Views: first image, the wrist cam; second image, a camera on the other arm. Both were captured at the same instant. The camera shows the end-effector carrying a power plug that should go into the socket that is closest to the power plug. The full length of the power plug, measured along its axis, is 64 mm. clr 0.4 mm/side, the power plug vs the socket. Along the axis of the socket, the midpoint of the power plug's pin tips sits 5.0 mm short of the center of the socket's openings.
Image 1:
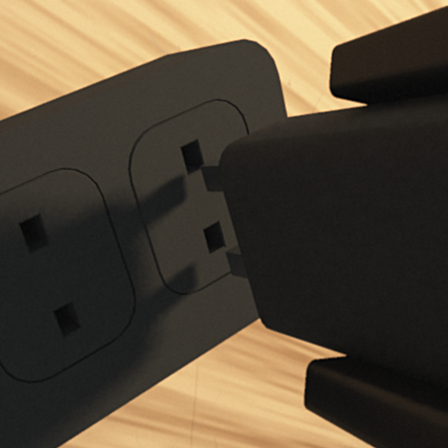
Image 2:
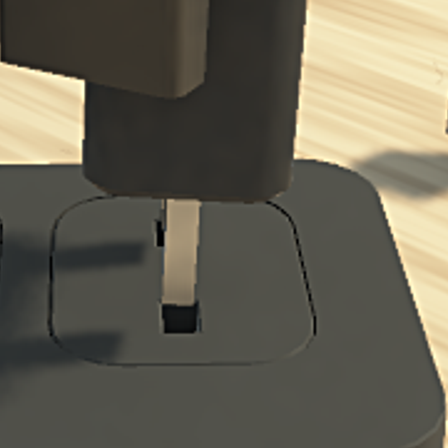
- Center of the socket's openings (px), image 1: (203, 199)
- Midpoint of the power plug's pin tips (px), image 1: (221, 218)
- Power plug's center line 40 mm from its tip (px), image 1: (383, 233)
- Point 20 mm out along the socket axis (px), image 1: (263, 212)
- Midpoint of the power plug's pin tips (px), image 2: (175, 258)
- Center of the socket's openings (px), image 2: (175, 272)
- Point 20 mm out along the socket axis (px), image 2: (174, 147)
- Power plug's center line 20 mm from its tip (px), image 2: (183, 124)
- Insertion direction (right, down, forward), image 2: [0.09, 0.90, 0.43]
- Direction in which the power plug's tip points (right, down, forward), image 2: [0.01, 0.94, 0.35]
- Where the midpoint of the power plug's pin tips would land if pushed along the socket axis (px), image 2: (176, 288)
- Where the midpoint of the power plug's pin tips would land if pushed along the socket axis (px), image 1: (207, 215)

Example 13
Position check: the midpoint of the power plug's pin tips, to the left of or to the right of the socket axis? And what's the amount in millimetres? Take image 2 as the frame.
0.0 mm

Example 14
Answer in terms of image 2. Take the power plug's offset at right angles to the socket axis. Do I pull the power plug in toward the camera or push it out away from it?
Push it out away from the camera, 4.3 mm.

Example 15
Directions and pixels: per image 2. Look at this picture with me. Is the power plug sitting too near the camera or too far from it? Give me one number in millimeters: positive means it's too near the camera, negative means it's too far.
+4.3 mm

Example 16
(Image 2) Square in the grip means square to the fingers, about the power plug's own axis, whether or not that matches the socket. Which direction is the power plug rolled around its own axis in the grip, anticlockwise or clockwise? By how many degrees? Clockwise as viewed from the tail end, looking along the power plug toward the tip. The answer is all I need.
Anticlockwise, 26 deg

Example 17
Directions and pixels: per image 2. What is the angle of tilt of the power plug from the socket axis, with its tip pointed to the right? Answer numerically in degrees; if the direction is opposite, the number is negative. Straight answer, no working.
-4

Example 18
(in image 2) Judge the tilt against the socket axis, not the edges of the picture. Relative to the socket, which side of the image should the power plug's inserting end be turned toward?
Right

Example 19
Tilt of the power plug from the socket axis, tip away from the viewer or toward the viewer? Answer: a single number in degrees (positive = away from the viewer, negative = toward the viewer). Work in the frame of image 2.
-5

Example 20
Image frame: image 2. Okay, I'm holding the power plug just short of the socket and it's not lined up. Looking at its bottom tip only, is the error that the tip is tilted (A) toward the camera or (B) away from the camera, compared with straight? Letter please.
A

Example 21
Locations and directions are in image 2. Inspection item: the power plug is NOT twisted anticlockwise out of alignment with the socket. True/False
True
